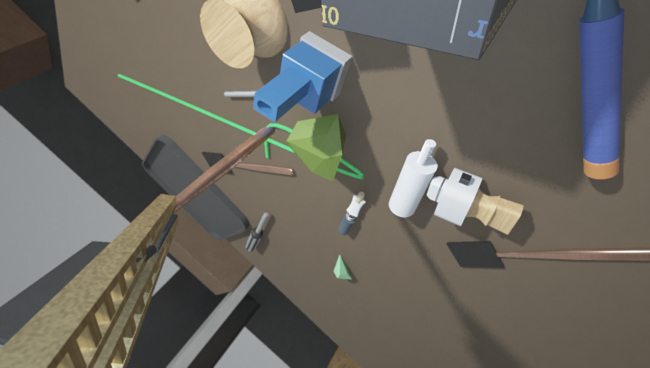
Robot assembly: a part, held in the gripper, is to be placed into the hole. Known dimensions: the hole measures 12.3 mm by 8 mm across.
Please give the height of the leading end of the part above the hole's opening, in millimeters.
12.2 mm

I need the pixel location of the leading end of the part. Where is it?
x=271, y=128

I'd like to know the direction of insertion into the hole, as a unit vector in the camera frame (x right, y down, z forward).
[0.52, -0.63, 0.58]

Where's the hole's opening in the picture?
x=265, y=108

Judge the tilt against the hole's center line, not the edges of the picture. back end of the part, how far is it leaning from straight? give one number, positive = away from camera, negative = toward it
-18.6°

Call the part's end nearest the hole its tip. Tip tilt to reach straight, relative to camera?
18.6° toward the camera.

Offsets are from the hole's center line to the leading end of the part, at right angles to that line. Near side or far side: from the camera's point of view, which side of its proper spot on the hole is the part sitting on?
Near side

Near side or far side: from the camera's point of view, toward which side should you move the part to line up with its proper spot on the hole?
Far side

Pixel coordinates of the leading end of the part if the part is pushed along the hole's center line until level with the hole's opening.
x=283, y=118

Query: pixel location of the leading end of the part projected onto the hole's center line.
x=252, y=118

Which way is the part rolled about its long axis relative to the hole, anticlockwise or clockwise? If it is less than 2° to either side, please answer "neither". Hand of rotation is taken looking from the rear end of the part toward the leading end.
anticlockwise

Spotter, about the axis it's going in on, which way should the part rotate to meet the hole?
Clockwise

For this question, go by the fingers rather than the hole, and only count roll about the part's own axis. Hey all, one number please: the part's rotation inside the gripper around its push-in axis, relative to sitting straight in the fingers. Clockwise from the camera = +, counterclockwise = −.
-21.6°

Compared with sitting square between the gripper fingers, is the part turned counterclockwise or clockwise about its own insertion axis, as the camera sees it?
Counterclockwise

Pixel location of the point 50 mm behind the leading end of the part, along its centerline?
x=224, y=165

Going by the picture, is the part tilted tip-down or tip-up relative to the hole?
tip-down

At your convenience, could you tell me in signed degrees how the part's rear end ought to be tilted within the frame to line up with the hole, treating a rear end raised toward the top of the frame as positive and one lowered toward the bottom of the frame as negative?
-2.3°

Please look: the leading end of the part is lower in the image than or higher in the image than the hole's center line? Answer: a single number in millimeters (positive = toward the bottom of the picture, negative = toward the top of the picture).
11.8

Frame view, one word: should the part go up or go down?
up

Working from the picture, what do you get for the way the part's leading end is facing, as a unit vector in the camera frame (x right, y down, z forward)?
[0.33, -0.49, 0.81]
